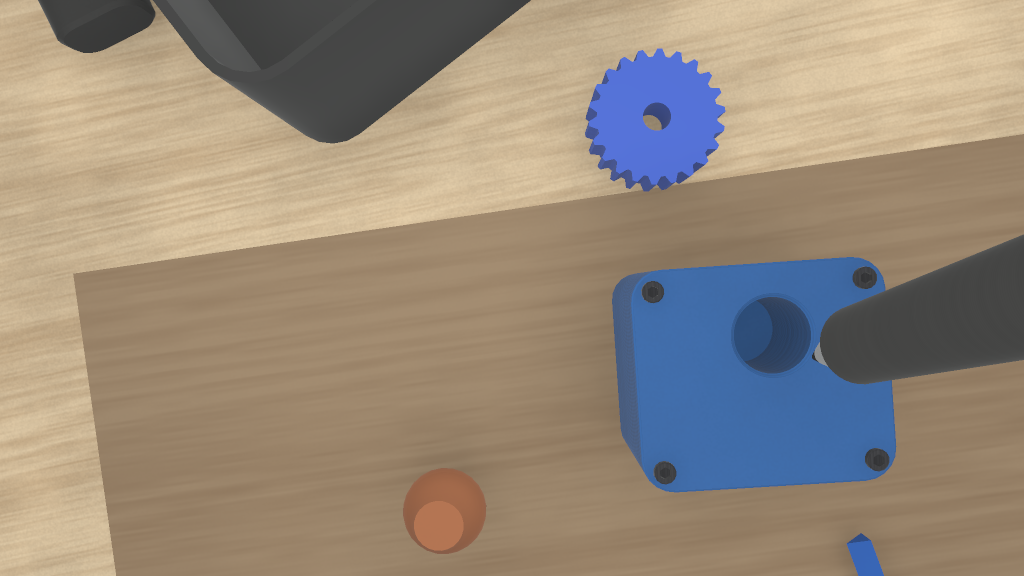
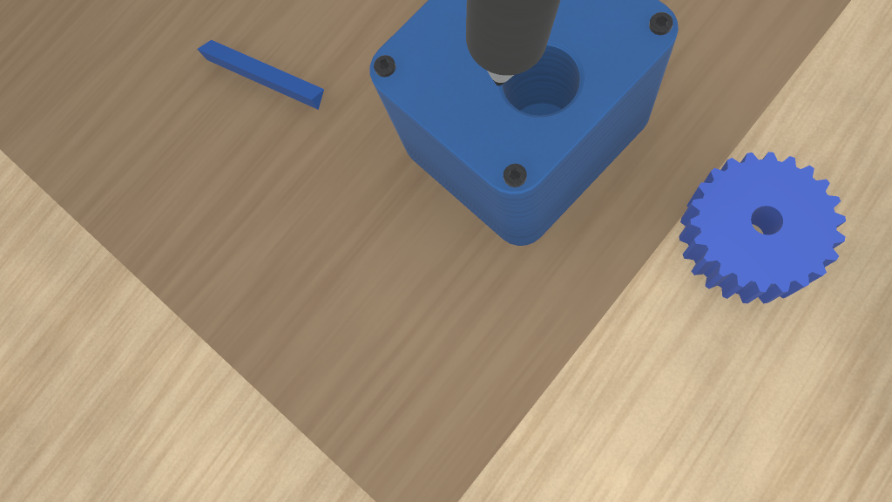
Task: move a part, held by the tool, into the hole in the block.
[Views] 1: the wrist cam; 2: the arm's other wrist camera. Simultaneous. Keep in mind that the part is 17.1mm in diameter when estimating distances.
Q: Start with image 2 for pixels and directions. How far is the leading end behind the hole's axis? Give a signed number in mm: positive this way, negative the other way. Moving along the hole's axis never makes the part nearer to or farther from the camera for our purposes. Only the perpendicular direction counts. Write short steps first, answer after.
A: Image 2: leading end at (498, 82), hole at (540, 77)
Image 1: leading end at (815, 356), hole at (773, 335)
Let g be the gap along the axis, d the offset away from image 2's camera, and s the offset to the right in image 2
s ≈ -10.4 mm
In image 2 it looks -0.7 mm out along the axis: 0.48 g + 0.88 d + 0.05 s = -0.7
In image 1 it looks 10.6 mm out along the axis: 0.29 g - 0.46 d - 0.84 s = 10.6
Solving: g = 3.3 mm, d = -2.0 mm
So: -2.0
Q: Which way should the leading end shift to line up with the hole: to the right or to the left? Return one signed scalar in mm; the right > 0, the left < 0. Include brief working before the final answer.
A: Leading end at (498, 82), hole at (540, 77)
Gap along the axis ≈ 3.4 mm
Pushed straight in, it lands at (499, 89)
Its miss has a component of 41.5 px to the left
Scale that way ≈ 4.01 px/mm
Offset = 41.5 / 4.01 = 10.3 mm
So: 10.3
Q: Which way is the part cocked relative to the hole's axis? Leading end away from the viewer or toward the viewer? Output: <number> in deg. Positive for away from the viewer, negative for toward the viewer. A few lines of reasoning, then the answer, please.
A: Leading end at (498, 82)
30 mm back along its center line: (507, 29)
If it were straight, that would be at (489, 11)
The difference has a component of 18.5 px toward the viewer
At about 4.3 px/mm, that's 18.5 / 4.3 = 4.3 mm
Its rear end leans asin(4.3 / 30) = 8° that way, so its leading end points away from the viewer
So: 8
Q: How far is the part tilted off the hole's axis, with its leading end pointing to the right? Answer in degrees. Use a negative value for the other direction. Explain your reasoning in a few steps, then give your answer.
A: Leading end at (498, 82)
30 mm back along its center line: (507, 29)
If it were straight, that would be at (489, 11)
The difference has a component of 16.8 px to the right
At about 4.91 px/mm, that's 16.8 / 4.91 = 3.4 mm
Its rear end leans asin(3.4 / 30) = 7° that way, so its leading end points to the left
So: -7
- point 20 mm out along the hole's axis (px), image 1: (800, 340)
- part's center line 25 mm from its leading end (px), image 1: (856, 345)
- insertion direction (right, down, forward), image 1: [0.02, 0.00, 1.00]
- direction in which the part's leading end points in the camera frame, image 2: [0.02, 0.12, 0.99]
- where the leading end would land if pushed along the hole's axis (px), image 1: (810, 355)
